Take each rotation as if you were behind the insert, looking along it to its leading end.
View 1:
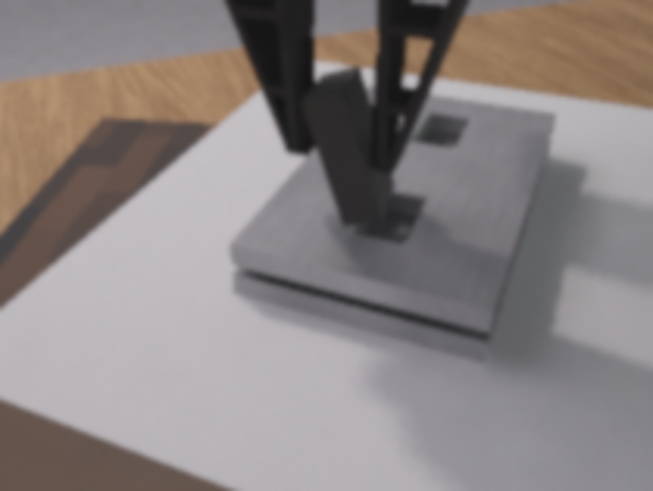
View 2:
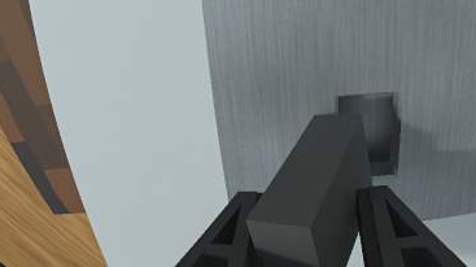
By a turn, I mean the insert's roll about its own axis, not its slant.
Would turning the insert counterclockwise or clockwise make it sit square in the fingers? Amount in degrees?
clockwise, 9 degrees
